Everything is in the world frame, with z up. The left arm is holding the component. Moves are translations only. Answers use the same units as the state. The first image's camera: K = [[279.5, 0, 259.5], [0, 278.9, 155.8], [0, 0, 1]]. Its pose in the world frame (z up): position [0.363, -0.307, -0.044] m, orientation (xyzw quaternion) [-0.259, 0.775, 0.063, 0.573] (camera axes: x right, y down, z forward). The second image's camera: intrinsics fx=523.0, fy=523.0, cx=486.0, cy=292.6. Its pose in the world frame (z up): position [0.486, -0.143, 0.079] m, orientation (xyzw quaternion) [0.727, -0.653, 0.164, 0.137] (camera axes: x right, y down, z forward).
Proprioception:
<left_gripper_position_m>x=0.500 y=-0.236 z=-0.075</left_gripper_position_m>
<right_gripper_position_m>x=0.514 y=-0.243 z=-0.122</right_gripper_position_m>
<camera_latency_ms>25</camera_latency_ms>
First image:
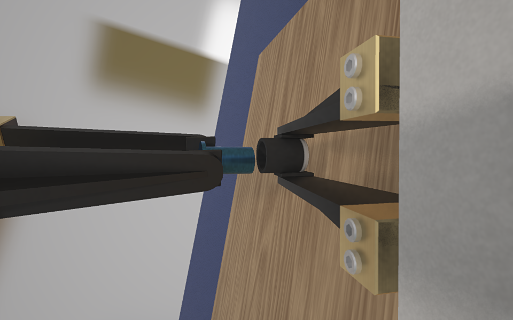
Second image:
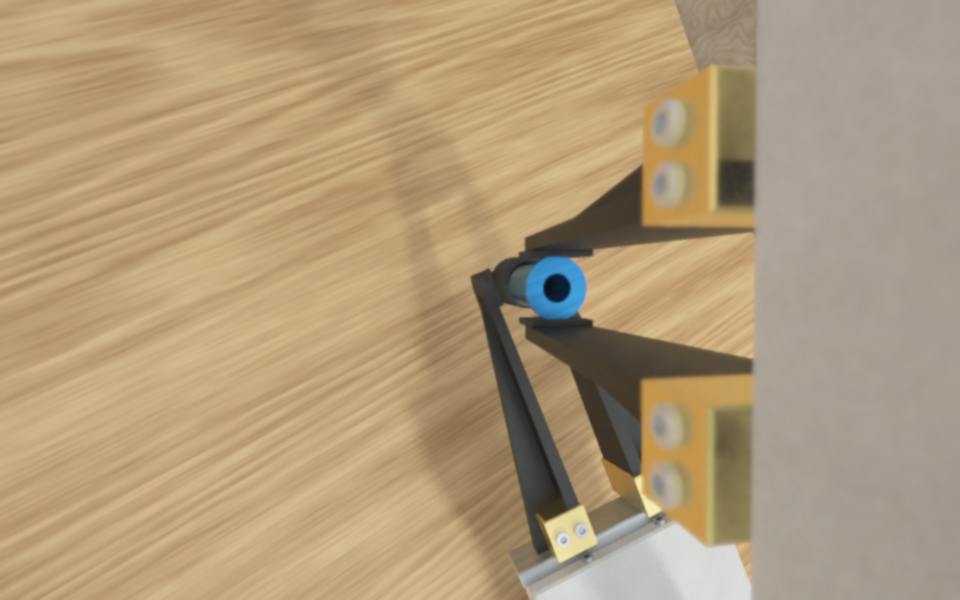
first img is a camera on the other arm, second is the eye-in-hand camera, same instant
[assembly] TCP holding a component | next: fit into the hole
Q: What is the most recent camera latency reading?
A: 25 ms
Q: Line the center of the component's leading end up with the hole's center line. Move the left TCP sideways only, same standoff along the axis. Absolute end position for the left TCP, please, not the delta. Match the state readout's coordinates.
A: x=0.501 y=-0.238 z=-0.074
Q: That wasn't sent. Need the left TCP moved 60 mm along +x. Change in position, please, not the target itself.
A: x=0.060 y=0.000 z=0.000
